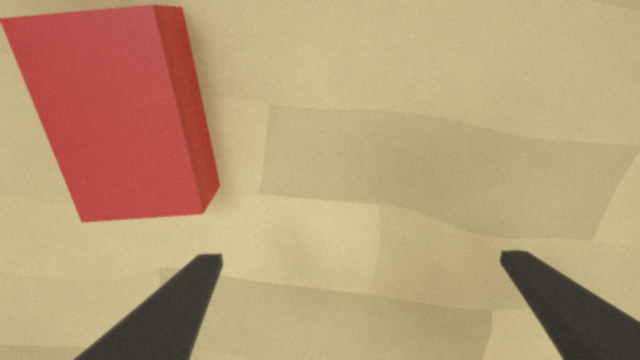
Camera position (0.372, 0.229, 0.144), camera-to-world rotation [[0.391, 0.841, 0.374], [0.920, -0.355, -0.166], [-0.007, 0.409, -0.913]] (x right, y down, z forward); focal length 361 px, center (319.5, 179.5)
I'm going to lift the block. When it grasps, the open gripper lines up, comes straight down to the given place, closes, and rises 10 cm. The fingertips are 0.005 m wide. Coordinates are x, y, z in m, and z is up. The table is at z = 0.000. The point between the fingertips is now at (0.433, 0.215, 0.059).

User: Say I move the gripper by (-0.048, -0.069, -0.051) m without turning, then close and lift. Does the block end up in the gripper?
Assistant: Yes

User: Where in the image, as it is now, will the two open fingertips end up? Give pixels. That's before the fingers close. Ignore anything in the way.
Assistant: (43, 142) and (241, 140)
